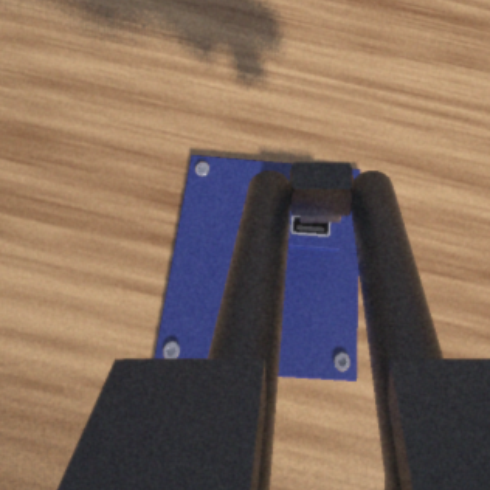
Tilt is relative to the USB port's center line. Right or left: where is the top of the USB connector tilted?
left

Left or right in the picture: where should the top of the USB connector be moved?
Right

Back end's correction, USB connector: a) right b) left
a

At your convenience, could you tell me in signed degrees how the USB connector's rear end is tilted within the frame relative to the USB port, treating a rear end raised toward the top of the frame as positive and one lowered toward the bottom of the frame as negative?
+8°
